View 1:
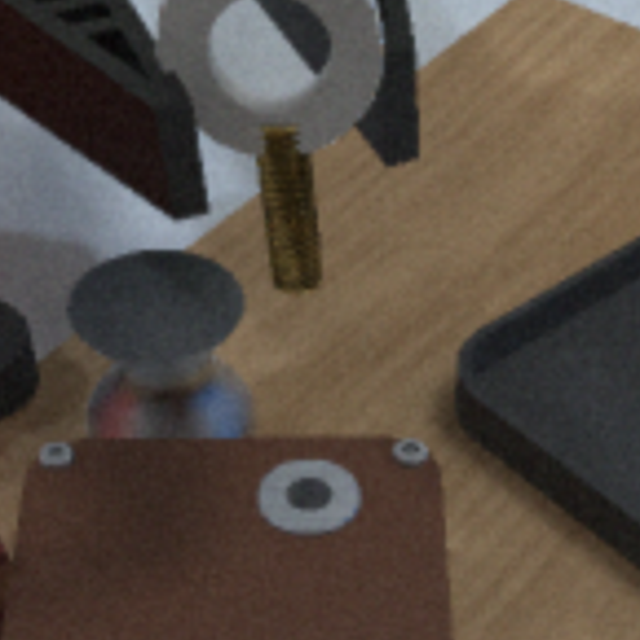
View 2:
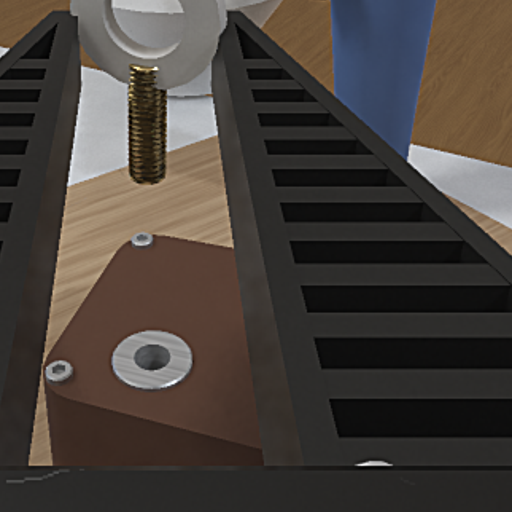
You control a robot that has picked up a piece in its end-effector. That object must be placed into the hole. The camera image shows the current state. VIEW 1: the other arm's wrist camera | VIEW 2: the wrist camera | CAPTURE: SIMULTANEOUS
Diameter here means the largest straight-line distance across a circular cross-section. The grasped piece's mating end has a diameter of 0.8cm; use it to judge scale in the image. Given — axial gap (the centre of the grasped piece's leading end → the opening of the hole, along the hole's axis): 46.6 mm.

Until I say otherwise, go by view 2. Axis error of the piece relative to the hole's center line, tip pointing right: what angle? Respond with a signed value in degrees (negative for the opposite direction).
-2
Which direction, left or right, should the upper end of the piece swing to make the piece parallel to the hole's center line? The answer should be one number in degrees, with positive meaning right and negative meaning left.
-2
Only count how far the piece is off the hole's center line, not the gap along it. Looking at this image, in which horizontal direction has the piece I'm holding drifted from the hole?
To the right.
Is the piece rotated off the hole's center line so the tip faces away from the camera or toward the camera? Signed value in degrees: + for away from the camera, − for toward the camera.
+4
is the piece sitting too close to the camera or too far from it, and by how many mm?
too far from the camera, 1.1 mm
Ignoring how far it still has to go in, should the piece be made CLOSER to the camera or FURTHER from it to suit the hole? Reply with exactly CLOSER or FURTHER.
CLOSER
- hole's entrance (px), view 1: (309, 494)
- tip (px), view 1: (297, 281)
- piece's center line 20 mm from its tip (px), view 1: (283, 159)
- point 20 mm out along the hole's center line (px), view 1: (305, 408)
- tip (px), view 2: (147, 175)
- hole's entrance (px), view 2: (152, 357)
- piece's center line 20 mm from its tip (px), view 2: (147, 90)
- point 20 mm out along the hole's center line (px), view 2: (148, 284)
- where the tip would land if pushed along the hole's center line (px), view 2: (155, 353)
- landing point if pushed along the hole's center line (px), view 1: (307, 499)
